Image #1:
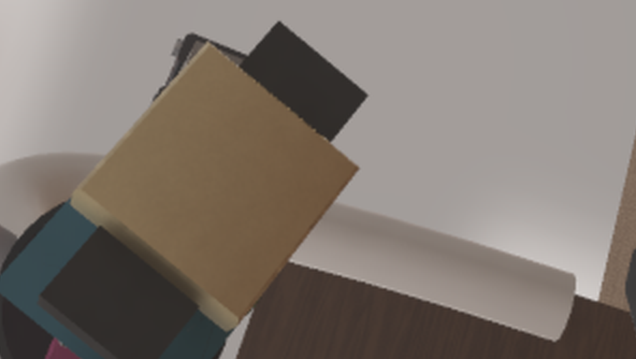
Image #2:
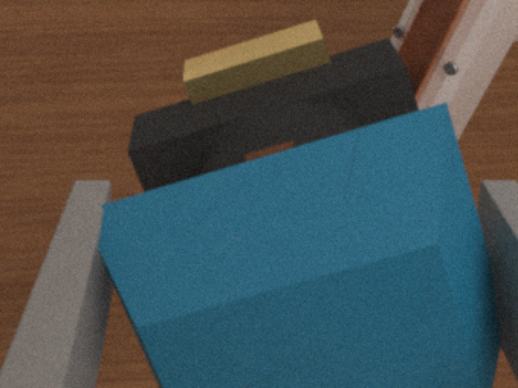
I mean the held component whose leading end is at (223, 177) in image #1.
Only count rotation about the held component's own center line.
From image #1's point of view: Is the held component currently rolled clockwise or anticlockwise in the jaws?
Clockwise
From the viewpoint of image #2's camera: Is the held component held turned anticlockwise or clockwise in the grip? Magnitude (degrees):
Anticlockwise, 19°
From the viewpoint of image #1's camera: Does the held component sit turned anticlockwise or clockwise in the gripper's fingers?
Clockwise
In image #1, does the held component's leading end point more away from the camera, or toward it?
Toward
